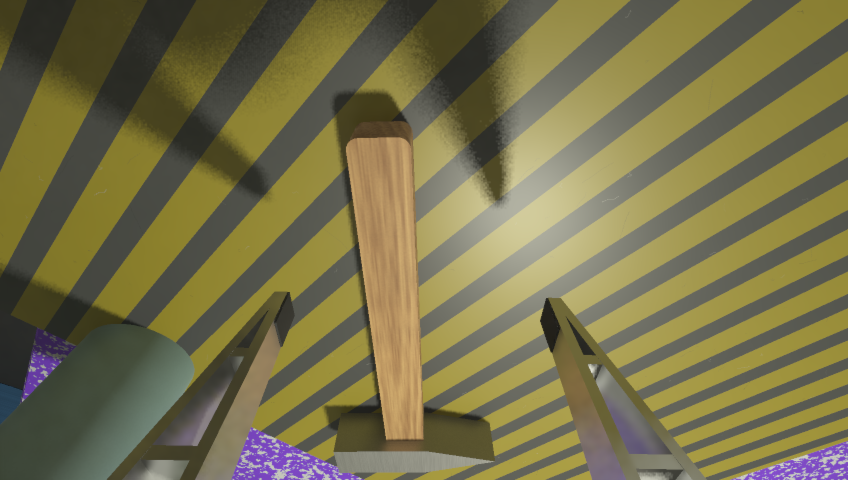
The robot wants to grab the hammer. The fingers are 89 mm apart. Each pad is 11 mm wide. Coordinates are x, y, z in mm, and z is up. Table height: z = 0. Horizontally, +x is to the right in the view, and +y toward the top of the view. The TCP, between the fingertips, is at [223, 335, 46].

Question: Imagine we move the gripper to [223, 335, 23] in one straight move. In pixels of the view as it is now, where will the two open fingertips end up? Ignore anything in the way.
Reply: [308, 265] and [528, 270]

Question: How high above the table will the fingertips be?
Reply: 23 mm

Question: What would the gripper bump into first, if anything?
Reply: Nothing
